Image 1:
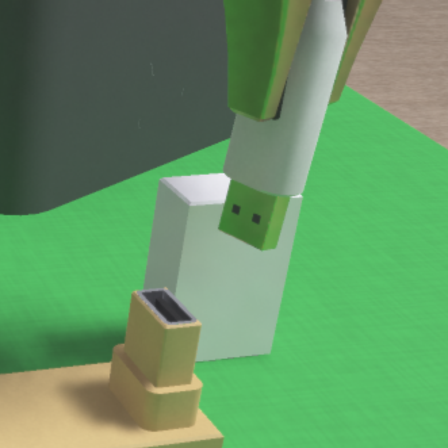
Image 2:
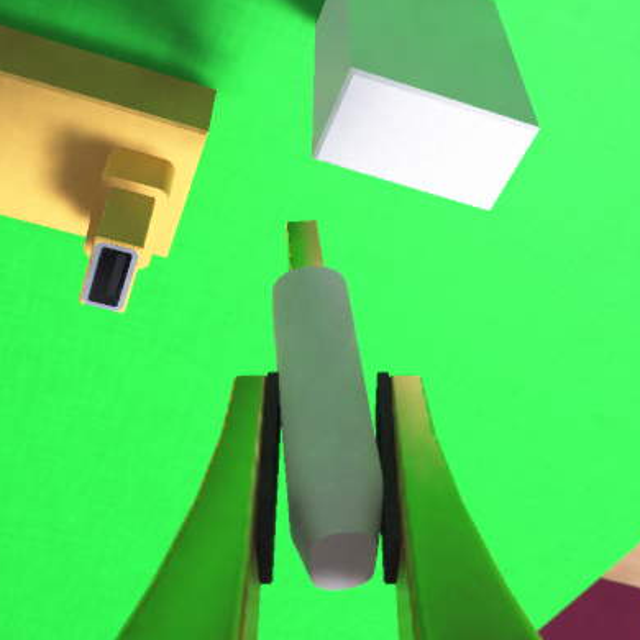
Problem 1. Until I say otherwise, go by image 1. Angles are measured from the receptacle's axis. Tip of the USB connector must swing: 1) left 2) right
2

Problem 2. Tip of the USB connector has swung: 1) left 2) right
1

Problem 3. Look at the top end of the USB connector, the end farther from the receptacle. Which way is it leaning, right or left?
Right

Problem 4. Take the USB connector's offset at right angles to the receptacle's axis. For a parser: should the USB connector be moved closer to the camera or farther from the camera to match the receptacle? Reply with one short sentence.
It should be moved closer to the camera.

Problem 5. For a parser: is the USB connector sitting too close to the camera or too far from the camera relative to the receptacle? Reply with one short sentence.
It is too far from the camera.

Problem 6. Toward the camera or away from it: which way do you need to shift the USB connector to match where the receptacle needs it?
Toward

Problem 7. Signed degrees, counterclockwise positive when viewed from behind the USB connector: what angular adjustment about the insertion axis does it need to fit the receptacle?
-20

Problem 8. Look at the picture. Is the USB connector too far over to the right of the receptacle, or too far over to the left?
right

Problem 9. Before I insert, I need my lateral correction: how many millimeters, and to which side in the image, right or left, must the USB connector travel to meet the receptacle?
12.8 mm, left

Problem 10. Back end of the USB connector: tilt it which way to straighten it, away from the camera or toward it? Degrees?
Toward the camera, 5°

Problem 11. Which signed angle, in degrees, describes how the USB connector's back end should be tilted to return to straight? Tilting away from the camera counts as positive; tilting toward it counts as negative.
-5°
